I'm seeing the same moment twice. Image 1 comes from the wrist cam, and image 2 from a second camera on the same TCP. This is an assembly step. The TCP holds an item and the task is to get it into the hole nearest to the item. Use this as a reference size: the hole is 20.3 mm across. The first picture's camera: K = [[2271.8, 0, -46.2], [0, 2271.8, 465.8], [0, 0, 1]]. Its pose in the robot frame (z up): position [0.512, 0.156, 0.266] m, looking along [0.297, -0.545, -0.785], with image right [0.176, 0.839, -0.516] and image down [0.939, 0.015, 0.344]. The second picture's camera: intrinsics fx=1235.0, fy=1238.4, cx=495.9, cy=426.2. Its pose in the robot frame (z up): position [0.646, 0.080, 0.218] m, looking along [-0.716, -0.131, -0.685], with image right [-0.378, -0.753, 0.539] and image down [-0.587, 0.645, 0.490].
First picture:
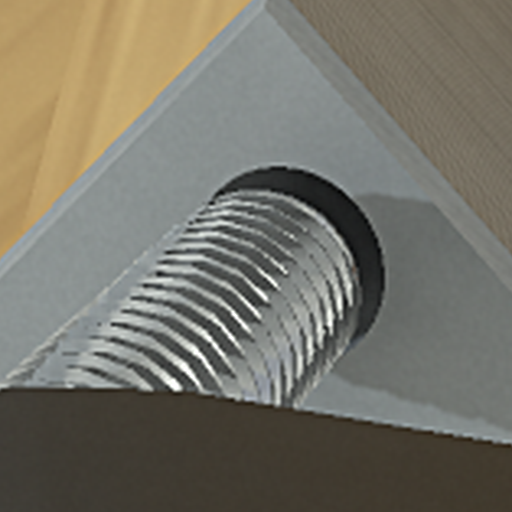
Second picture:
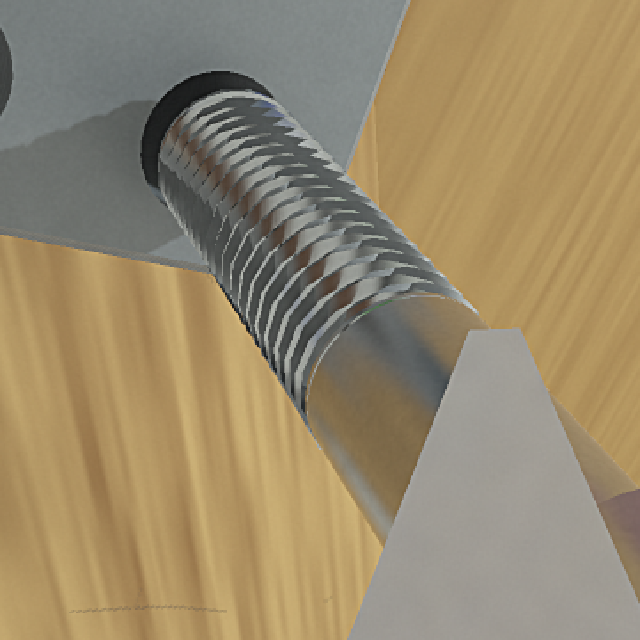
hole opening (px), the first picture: (286, 268)
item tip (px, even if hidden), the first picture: (263, 285)
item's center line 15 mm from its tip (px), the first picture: (212, 339)
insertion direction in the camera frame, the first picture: [0.52, -0.34, 0.78]
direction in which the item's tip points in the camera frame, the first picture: [0.42, -0.39, 0.82]
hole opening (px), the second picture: (216, 148)
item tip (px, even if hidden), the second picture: (232, 162)
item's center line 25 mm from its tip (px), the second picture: (294, 243)
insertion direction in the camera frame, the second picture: [-0.54, -0.49, 0.69]
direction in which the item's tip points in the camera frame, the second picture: [-0.44, -0.52, 0.73]
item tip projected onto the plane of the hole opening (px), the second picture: (215, 147)
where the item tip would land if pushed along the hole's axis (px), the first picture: (286, 269)
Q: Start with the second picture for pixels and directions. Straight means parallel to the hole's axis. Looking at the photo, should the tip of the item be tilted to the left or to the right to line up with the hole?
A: To the left.
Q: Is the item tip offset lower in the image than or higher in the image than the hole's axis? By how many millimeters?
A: 0 mm
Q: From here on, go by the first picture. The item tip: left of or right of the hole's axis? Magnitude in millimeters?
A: 0 mm
